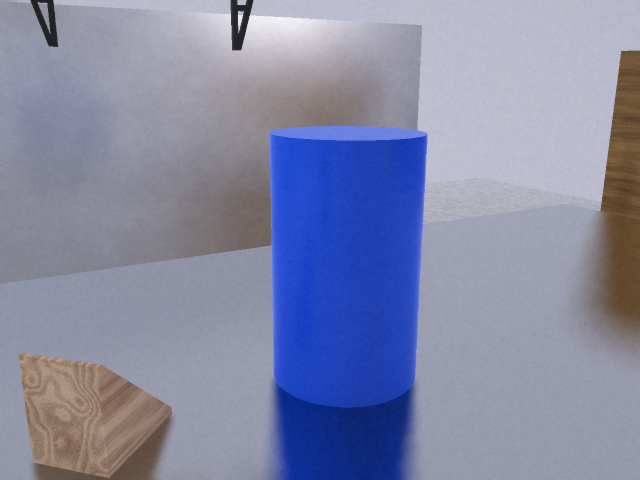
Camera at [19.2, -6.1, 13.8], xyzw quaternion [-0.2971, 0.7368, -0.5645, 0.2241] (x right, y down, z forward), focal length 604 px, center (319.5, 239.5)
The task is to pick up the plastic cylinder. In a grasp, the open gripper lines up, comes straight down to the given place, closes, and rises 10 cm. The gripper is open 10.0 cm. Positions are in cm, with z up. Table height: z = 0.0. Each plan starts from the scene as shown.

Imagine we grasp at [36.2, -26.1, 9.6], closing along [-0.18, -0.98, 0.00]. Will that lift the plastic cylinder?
Yes

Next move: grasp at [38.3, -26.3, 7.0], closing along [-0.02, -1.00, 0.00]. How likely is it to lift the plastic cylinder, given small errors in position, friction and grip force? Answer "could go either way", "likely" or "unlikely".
could go either way

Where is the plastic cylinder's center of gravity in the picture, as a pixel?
[346, 257]

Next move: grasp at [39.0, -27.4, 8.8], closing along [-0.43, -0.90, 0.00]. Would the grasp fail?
Yes.

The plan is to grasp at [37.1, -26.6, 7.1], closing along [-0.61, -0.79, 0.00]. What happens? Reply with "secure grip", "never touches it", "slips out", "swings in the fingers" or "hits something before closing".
secure grip

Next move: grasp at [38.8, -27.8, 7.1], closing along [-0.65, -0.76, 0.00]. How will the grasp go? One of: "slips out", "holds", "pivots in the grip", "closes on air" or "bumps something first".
slips out

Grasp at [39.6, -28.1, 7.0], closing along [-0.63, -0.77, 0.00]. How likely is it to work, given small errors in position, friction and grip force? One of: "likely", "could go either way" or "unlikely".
unlikely

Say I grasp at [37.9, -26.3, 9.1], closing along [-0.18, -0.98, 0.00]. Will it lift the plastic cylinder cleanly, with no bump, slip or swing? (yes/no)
yes
